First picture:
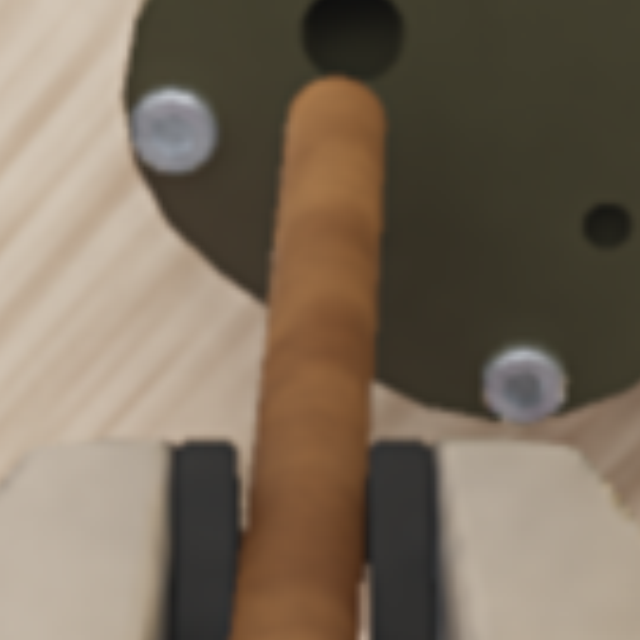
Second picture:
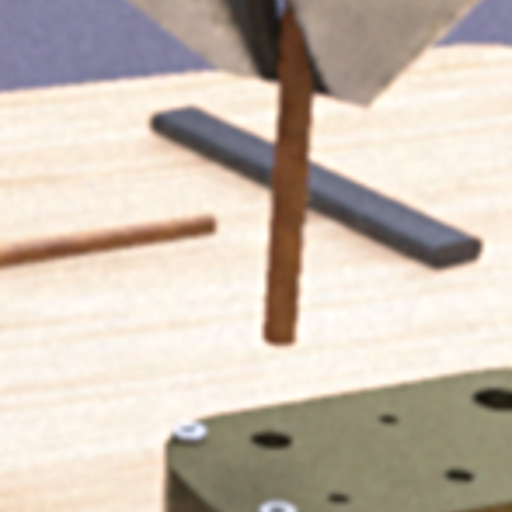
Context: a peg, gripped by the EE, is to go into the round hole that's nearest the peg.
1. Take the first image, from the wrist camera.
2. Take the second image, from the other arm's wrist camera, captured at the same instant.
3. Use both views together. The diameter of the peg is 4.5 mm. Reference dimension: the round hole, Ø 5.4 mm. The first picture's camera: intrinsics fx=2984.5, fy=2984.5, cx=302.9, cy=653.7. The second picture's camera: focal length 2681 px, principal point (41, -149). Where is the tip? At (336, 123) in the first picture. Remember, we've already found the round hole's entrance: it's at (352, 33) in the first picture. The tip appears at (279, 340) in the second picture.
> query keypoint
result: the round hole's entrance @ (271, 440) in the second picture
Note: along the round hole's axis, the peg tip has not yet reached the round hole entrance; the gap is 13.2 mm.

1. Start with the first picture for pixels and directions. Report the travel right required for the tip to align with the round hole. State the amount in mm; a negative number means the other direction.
+0.2

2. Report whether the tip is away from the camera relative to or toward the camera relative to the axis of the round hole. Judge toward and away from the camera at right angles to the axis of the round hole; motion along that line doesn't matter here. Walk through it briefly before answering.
The first picture: tip at (336, 123), round hole at (352, 33)
The second picture: tip at (279, 340), round hole at (271, 440)
Let g be the gap along the axis, d the offset away from the first picture's camera, and s the offset to the right in the first picture
s ≈ -0.2 mm
In the first picture it looks 4.2 mm out along the axis: 0.39 g + 0.92 d = 4.2
In the second picture it looks 12.4 mm out along the axis: 0.9 g - 0.38 d - 0.21 s = 12.4
Solving: g = 13.3 mm, d = -1.1 mm
=> Toward
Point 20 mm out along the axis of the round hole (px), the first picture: (330, 208)
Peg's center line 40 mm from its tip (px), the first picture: (299, 593)
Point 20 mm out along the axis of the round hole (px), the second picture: (278, 292)
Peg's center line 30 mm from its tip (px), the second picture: (294, 114)
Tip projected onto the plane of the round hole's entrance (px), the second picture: (274, 437)
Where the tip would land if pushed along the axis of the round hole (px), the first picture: (351, 14)

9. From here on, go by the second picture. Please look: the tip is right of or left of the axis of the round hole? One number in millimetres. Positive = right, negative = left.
+0.3
